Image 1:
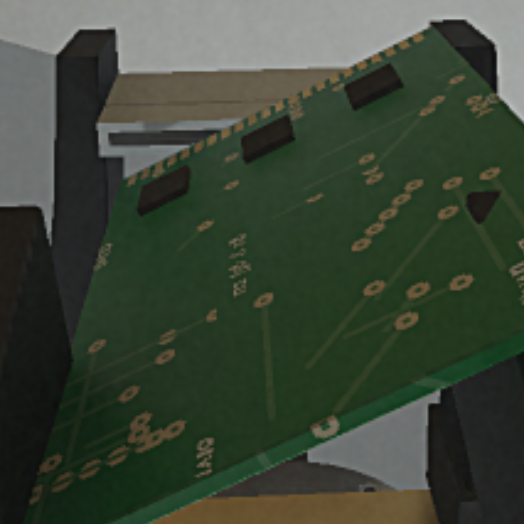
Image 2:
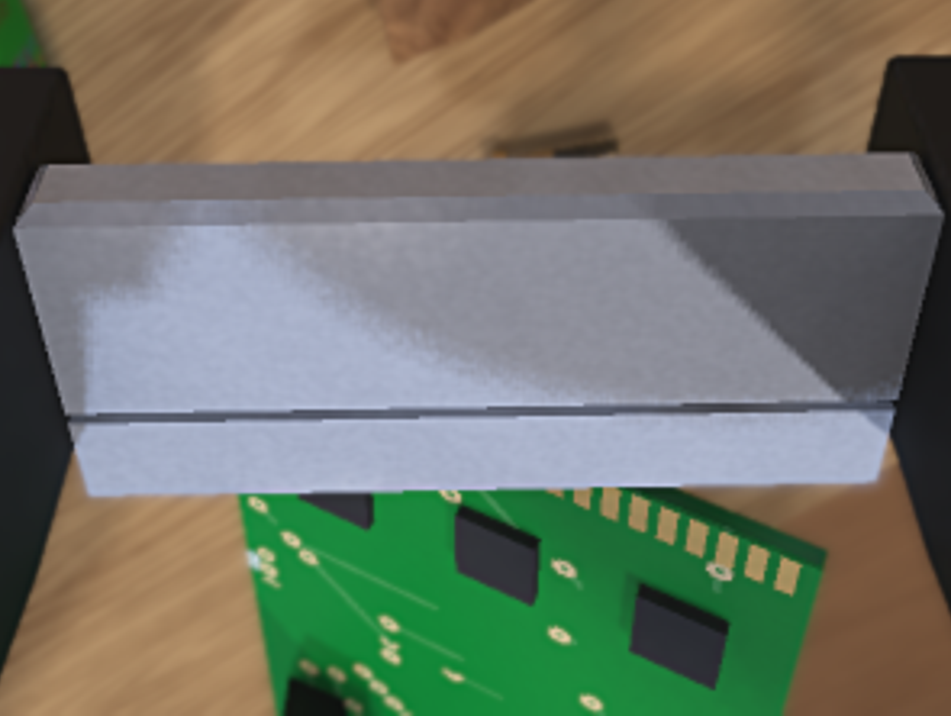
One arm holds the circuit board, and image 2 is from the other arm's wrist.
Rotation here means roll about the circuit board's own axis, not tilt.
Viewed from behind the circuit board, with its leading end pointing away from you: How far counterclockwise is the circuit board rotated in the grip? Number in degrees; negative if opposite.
+26

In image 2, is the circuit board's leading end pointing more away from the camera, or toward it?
toward

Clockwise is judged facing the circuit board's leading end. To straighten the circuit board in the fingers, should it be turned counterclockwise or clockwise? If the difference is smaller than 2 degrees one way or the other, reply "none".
counterclockwise
